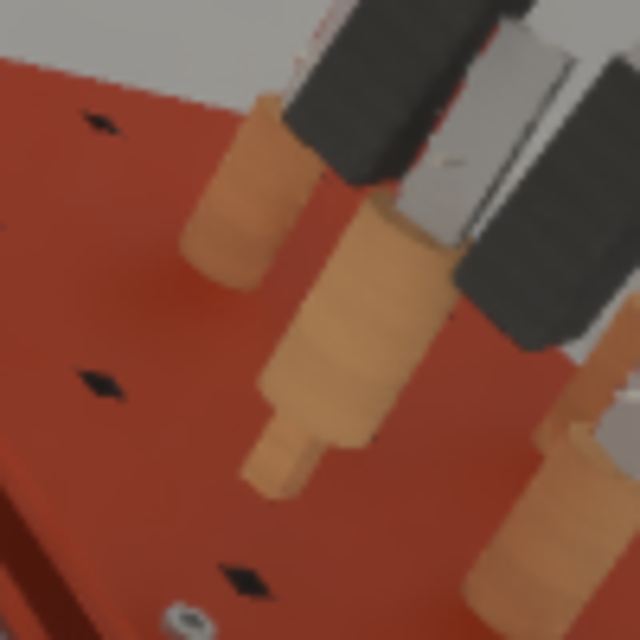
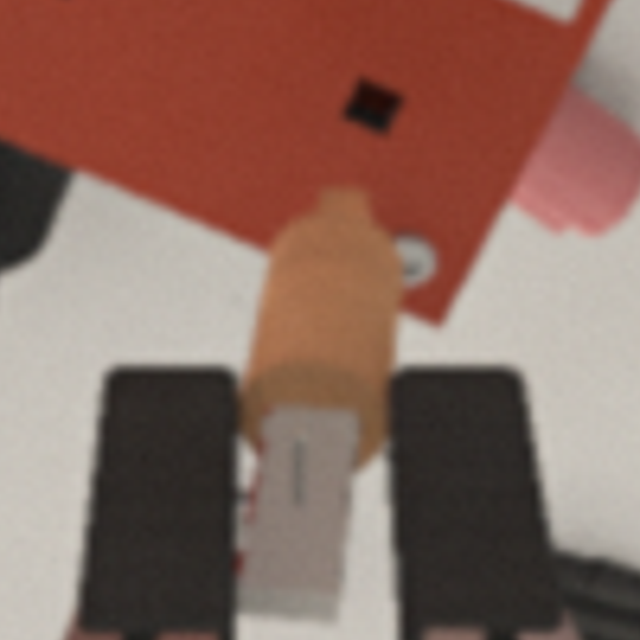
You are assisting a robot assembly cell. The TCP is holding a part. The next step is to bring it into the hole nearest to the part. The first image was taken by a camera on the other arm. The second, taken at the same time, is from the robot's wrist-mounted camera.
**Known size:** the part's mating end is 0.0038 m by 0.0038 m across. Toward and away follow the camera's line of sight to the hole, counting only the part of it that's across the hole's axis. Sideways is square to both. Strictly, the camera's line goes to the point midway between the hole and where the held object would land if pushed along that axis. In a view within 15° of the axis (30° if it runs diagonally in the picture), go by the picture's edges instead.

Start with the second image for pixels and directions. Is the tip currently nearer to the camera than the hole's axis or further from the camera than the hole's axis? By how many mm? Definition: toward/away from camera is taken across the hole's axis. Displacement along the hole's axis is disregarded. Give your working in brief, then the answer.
The second image: tip at [344, 209], hole at [373, 107]
The first image: tip at [267, 485], hole at [246, 582]
Let g be the gap along the axis, d the offset away from the second image's camera, and s the offset to the right in the second image
s ≈ -1.1 mm
In the second image it looks 8.2 mm out along the axis: 0.49 g + 0.87 d + 0.01 s = 8.2
In the first image it looks 7.8 mm out along the axis: 0.9 g - 0.39 d - 0.21 s = 7.8
Solving: g = 10.0 mm, d = 3.8 mm
=> Further, 3.8 mm

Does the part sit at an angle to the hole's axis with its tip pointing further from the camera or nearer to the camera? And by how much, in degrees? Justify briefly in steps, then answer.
If it were straight, the part would be seen about 32° from end-on
It's seen about 32° from end-on
Its tail end leans 32 - 32 = 0°
=> 0°

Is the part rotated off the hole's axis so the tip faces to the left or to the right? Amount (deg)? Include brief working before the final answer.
Tip at [344, 209]
30 mm back along its center line: [306, 462]
If it were straight, that would be at [306, 462]
The difference has a component of 0.0 px to the left
At about 15.21 px/mm, that's 0.0 / 15.21 = 0.0 mm
Its tail end leans asin(0.0 / 30) = 0° that way
=> 0°
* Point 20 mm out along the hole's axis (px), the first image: [362, 395]
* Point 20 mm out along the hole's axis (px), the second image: [354, 242]
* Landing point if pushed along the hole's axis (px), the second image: [354, 143]
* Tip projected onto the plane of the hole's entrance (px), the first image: [211, 577]
